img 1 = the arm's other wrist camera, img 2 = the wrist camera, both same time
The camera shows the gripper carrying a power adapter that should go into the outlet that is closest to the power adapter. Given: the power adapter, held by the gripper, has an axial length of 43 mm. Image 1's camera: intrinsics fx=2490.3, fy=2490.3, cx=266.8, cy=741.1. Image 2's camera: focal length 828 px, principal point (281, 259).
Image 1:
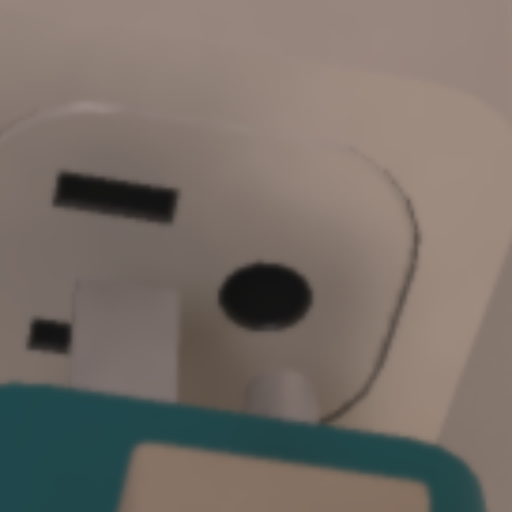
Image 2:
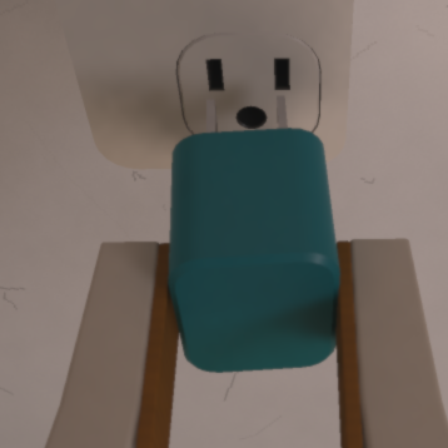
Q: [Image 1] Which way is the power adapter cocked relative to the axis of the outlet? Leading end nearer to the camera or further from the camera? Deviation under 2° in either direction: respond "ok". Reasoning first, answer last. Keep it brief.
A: Leading end at (189, 379)
10 mm back along its center line: (188, 487)
If it were straight, that would be at (186, 494)
The difference has a component of 6.7 px nearer to the camera
At about 11.17 px/mm, that's 6.7 / 11.17 = 0.6 mm
Its rear end leans asin(0.6 / 10) = 3° that way, so its leading end points further from the camera
Answer: Further
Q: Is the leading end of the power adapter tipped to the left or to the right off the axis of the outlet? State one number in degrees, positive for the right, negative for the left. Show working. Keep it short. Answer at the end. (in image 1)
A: Leading end at (189, 379)
10 mm back along its center line: (188, 487)
If it were straight, that would be at (186, 494)
The difference has a component of 1.9 px to the right
At about 16.33 px/mm, that's 1.9 / 16.33 = 0.1 mm
Its rear end leans asin(0.1 / 10) = 1° that way, so its leading end points to the left
Answer: -1
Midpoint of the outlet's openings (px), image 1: (178, 284)
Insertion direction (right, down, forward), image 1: [0.00, -0.80, 0.61]
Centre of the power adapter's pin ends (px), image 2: (248, 129)
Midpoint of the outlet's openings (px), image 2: (250, 95)
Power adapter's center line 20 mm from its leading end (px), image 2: (252, 209)
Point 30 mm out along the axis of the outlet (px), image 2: (245, 212)
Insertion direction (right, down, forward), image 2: [0.00, -0.80, 0.61]
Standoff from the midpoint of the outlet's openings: 8.4 mm
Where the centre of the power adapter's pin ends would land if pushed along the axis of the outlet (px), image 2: (249, 99)
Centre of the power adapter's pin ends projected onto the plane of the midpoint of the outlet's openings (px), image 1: (192, 289)
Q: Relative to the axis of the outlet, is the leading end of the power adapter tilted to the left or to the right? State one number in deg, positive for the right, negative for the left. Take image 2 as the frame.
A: -4
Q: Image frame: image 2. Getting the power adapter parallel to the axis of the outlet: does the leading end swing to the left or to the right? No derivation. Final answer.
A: Right
